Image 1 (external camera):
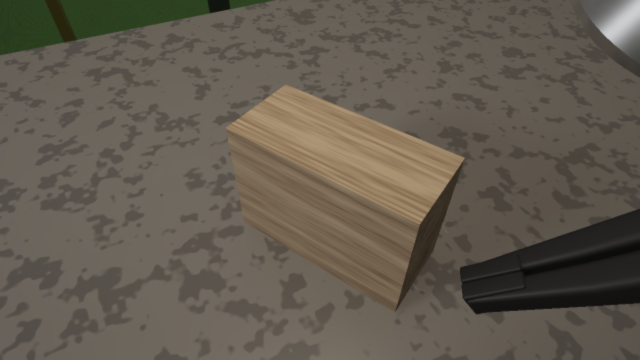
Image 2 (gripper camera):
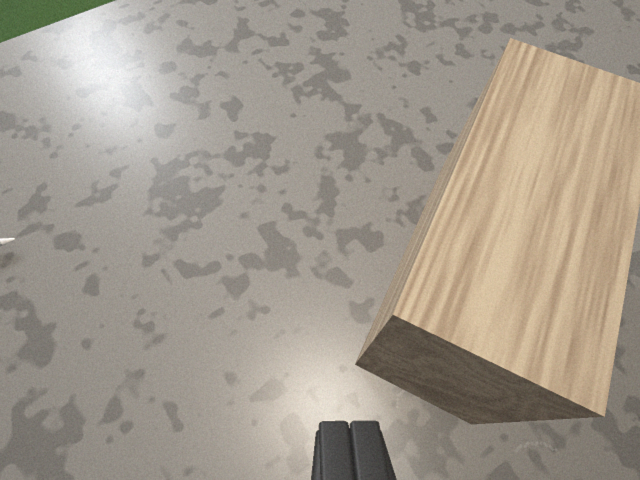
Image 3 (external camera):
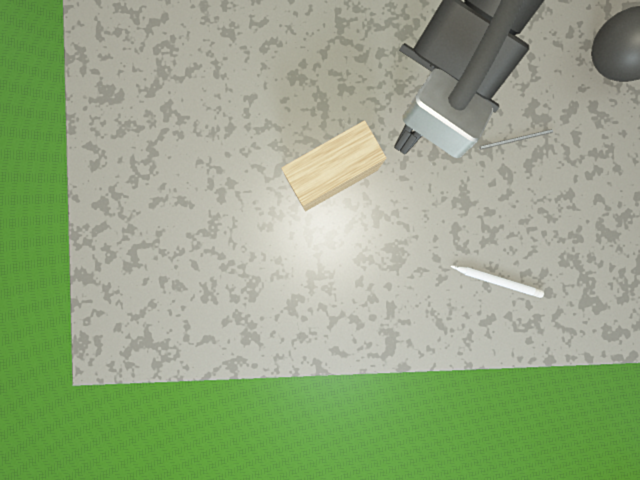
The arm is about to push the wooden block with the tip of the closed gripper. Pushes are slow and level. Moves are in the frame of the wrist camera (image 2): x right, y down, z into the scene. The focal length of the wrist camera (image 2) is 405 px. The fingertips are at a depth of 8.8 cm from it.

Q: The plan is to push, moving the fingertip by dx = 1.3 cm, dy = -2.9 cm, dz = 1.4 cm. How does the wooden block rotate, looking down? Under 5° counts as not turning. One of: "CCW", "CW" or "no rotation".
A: CW

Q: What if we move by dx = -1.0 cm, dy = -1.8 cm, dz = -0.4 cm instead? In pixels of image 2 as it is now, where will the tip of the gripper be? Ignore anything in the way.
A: [302, 357]

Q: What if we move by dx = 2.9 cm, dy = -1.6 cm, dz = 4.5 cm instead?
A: [427, 323]
